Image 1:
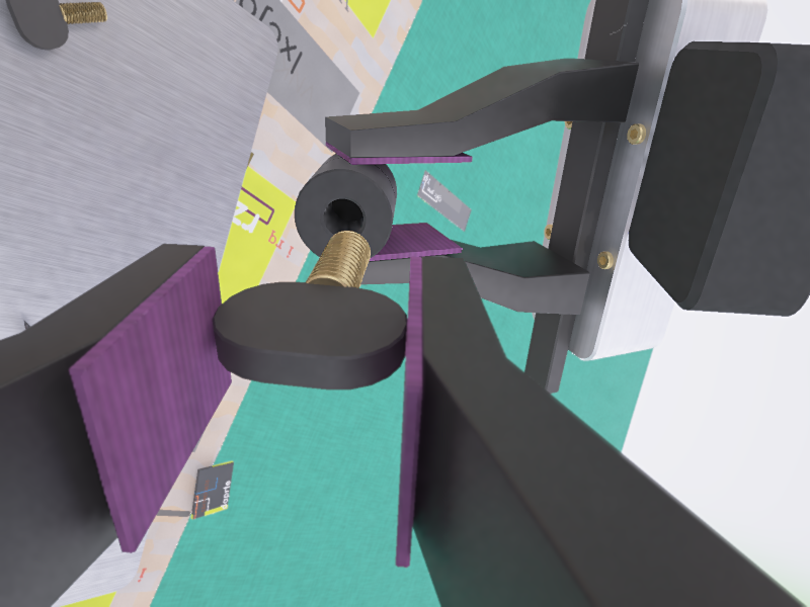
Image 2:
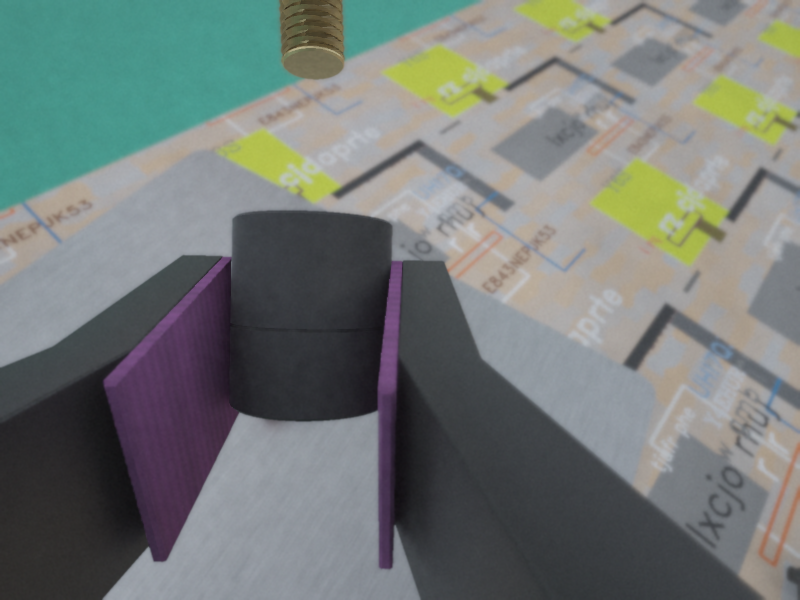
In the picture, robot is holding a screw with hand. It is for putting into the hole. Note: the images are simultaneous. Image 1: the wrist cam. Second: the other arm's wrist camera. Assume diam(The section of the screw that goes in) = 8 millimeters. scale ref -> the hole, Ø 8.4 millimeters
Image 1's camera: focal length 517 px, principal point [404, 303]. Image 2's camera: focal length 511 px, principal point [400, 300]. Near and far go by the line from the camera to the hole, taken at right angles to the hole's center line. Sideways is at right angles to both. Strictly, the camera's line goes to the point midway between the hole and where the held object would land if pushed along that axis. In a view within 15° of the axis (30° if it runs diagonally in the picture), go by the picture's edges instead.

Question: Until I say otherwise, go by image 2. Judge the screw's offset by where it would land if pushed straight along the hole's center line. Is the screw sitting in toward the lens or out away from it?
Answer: in

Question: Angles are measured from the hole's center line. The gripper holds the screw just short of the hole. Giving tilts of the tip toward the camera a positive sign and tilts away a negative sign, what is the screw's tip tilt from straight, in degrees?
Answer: +4°

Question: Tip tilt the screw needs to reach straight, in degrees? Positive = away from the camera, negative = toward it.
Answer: +4°

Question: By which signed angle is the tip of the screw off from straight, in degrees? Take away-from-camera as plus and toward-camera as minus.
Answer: -4°

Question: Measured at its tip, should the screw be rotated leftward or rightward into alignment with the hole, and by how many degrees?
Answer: Leftward, 3°
